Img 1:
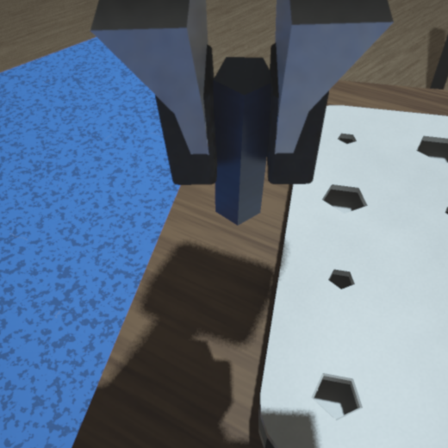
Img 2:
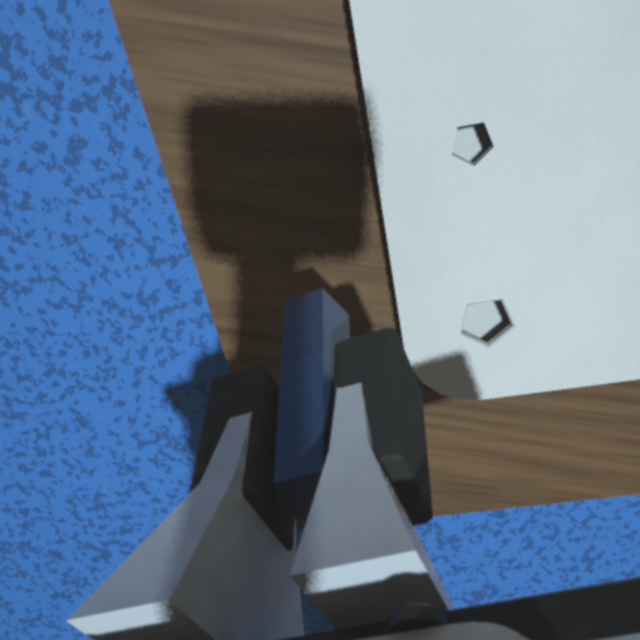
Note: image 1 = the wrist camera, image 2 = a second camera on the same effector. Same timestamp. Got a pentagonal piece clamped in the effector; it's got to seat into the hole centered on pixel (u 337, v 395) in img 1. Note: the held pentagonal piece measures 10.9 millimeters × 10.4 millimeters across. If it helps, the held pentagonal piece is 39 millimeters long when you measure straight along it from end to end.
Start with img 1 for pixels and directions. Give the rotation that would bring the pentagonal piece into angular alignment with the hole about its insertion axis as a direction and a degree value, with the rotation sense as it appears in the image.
clockwise 9.9 deg

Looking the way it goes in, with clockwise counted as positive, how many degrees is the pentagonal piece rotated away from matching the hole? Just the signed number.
-9.9

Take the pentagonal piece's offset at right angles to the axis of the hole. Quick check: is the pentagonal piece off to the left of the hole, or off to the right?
It's off to the left.

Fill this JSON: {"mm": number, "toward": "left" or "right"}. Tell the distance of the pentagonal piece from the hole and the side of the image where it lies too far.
{"mm": 31.3, "toward": "left"}

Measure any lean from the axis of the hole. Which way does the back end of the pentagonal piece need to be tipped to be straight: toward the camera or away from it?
The back end needs to be tipped away from the camera.

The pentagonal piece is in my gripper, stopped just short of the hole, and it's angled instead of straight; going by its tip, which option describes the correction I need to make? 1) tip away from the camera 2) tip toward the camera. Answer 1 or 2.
2

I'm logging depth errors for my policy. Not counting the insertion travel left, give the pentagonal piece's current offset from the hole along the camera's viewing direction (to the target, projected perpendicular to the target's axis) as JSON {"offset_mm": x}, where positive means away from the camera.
{"offset_mm": 23.9}

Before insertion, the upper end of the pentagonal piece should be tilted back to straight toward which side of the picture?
Left

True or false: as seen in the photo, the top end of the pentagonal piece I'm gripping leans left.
False

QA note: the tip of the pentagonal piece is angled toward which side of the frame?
Left
